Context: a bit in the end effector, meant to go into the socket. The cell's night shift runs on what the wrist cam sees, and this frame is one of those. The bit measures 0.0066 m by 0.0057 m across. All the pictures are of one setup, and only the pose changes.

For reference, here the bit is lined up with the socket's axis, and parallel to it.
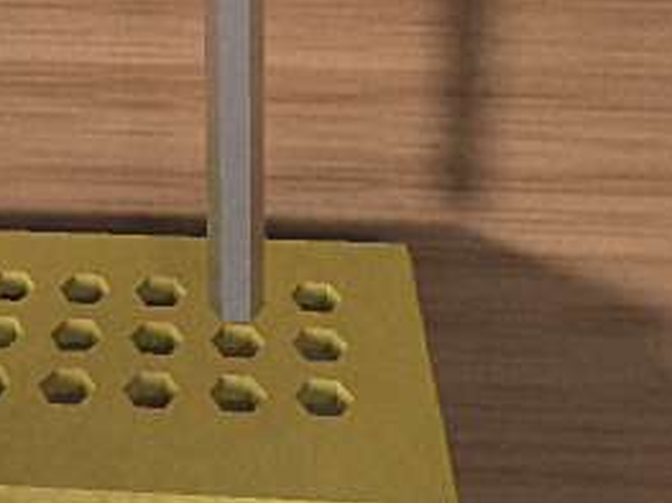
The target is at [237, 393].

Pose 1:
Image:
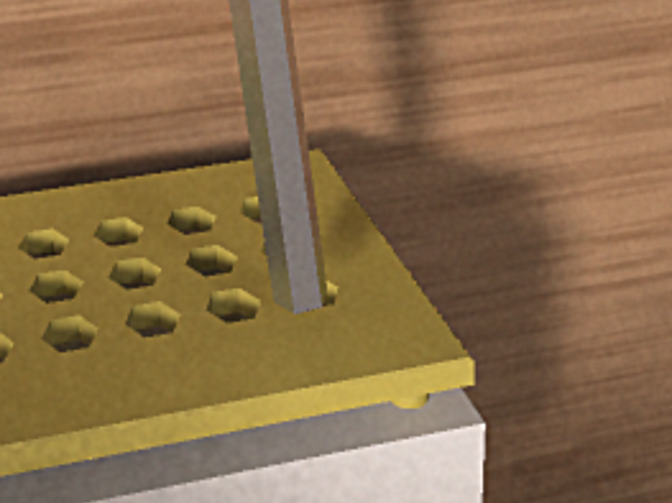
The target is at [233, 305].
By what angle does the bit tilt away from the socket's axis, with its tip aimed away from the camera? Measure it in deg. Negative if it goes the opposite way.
2
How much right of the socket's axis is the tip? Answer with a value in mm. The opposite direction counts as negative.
8.0
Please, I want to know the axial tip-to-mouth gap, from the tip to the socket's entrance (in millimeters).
4.8 mm

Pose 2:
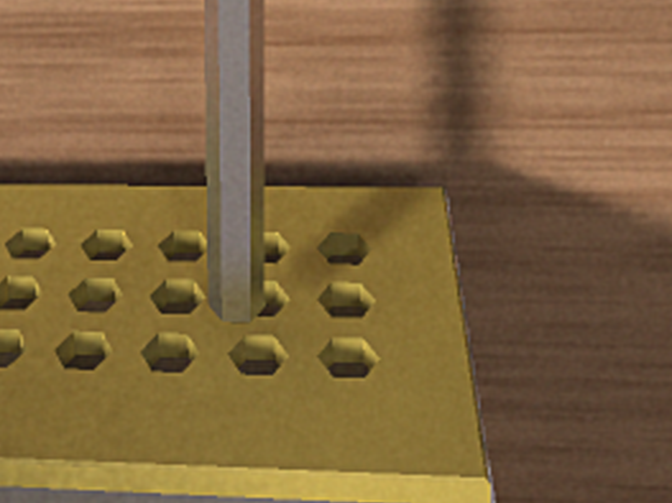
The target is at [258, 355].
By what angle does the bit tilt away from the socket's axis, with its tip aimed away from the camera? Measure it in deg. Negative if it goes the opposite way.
-4
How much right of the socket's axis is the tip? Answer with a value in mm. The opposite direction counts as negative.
-2.0
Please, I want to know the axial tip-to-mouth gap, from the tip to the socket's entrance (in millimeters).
3.2 mm

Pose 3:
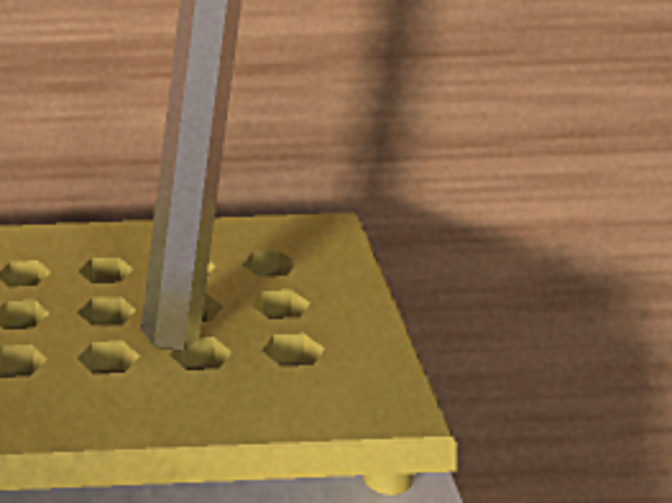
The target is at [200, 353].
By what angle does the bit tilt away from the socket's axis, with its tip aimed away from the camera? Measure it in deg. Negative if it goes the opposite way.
-1
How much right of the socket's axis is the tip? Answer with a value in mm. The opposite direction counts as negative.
-3.4
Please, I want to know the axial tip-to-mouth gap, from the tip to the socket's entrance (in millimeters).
0.5 mm
